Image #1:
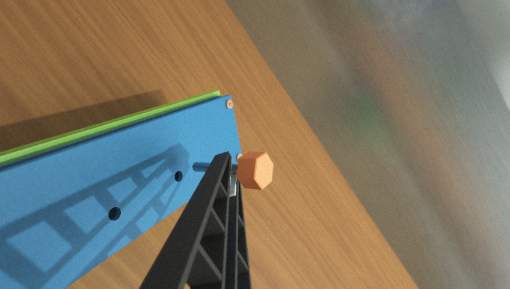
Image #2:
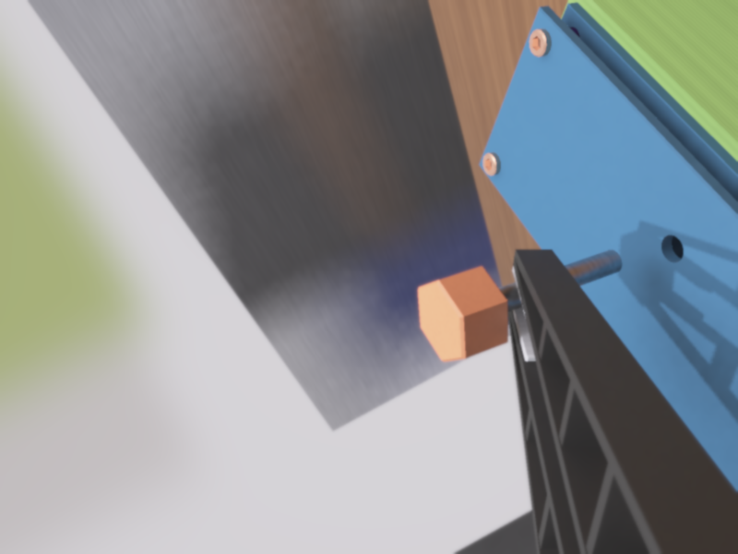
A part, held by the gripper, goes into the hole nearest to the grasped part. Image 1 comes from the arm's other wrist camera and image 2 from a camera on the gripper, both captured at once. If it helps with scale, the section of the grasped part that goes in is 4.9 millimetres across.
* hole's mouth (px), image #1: (178, 176)
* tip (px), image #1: (195, 166)
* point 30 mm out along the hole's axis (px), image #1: (224, 180)
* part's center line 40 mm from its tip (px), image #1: (261, 170)
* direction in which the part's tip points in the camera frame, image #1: [-0.84, -0.01, 0.54]
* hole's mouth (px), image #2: (672, 248)
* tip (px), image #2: (613, 261)
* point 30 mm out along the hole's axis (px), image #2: (552, 284)
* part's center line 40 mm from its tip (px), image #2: (446, 320)
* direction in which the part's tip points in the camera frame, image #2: [0.88, -0.27, 0.39]
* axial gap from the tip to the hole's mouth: 10.2 mm
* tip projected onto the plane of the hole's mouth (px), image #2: (650, 250)
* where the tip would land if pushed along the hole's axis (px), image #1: (181, 165)

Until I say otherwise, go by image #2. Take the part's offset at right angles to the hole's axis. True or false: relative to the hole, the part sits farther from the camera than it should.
True

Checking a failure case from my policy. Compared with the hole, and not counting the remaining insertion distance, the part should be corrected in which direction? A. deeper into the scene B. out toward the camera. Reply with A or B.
B

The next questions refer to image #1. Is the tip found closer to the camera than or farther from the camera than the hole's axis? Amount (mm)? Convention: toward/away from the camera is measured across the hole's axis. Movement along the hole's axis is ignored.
farther, 1.3 mm

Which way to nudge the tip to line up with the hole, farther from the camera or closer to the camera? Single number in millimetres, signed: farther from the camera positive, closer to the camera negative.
-1.3
